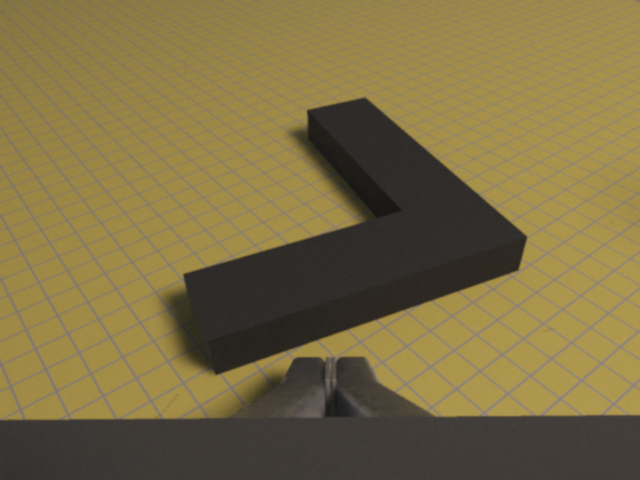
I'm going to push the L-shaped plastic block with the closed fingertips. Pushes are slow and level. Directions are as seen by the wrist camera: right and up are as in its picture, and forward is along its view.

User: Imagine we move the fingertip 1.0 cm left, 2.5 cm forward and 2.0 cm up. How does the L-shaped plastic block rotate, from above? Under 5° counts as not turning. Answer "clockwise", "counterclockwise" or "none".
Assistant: clockwise

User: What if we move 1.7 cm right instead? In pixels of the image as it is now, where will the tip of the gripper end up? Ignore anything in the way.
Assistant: [392, 376]
